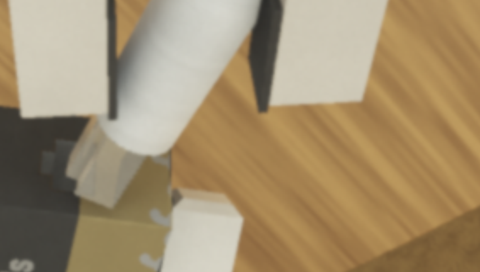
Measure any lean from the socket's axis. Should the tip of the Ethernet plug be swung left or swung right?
It should be swung right.
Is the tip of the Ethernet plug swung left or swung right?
It's swung left.
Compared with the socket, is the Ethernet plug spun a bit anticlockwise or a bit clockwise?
clockwise
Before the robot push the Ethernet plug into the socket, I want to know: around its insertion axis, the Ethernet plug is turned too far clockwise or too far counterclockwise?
Too far clockwise
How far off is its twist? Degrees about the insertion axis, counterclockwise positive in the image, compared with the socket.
-6
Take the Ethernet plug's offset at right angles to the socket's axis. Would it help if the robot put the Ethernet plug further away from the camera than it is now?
Yes
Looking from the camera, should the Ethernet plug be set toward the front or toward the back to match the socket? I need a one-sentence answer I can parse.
It should be set toward the back.
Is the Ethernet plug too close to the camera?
Yes.
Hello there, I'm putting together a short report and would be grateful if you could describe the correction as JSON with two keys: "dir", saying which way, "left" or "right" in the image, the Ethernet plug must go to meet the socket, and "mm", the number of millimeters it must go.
{"dir": "left", "mm": 4.4}
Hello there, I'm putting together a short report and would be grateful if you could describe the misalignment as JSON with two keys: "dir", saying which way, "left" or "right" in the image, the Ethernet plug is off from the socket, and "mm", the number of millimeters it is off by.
{"dir": "right", "mm": 4.4}
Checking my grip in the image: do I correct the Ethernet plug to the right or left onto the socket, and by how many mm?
Left, 4.4 mm
